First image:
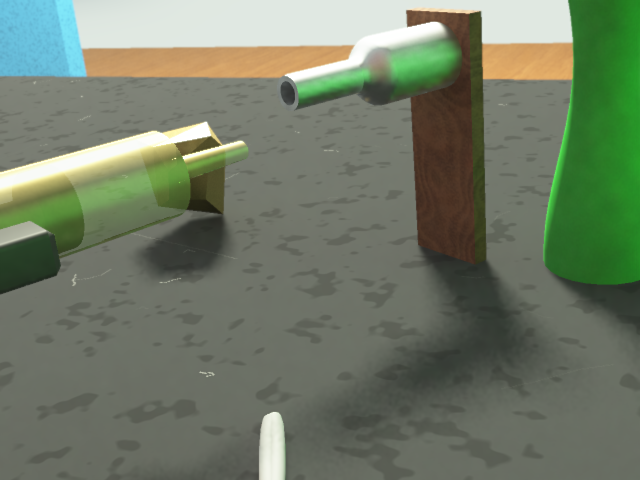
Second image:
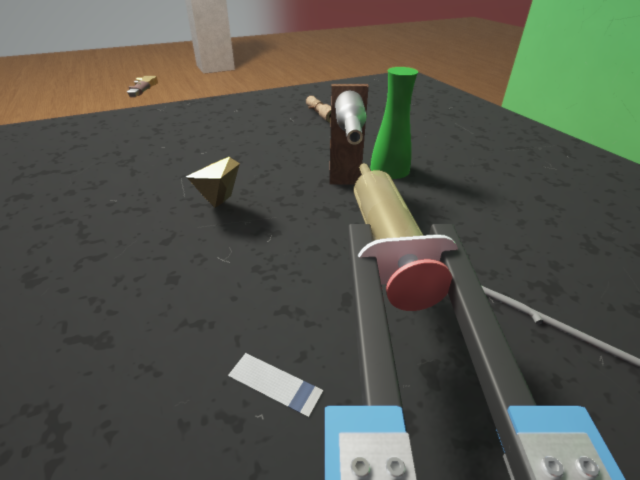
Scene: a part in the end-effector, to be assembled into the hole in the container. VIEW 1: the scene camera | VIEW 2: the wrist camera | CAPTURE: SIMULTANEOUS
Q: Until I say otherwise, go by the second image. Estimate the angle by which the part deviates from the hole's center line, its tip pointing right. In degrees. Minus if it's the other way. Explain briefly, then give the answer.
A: Tip at [363, 167]
50 mm back along its center line: [385, 215]
If it were straight, that would be at [373, 217]
The difference has a component of 13.1 px right
At about 2.15 px/mm, that's 13.1 / 2.15 = 6.1 mm
Its back end leans asin(6.1 / 50) = 7° that way, so its tip points left
Answer: -7
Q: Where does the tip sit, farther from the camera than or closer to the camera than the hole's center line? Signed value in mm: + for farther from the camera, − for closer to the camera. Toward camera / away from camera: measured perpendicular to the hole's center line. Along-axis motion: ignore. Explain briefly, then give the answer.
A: The second image: tip at [363, 167], hole at [354, 137]
The first image: tip at [242, 150], hole at [287, 93]
Let g be the gap along the axis, d the offset away from the second image's camera, and s the offset to the right in the second image
s ≈ 1.9 mm
In the second image it looks 17.4 mm out along the axis: 0.4 g + 0.92 d - 0.01 s = 17.4
In the first image it looks 14.5 mm out along the axis: 0.82 g + 0.01 d - 0.57 s = 14.5
Solving: g = 18.9 mm, d = 10.7 mm
Answer: 10.7
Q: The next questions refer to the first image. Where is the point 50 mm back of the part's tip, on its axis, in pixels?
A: [65, 205]
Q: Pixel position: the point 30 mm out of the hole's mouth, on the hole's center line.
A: [189, 118]
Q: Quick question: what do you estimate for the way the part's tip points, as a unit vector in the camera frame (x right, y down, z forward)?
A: [0.70, -0.30, 0.64]
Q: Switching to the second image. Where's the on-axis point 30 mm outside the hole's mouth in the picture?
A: [358, 160]
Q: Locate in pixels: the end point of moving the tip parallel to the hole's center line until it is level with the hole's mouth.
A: [360, 152]
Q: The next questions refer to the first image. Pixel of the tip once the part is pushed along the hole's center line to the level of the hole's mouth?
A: [301, 133]
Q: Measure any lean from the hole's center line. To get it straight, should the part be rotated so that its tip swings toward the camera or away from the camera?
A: Toward the camera
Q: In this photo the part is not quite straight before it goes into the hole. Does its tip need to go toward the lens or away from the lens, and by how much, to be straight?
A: Toward the lens, 7°
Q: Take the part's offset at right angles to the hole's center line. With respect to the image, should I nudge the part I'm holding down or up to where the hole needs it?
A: up
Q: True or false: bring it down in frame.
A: False
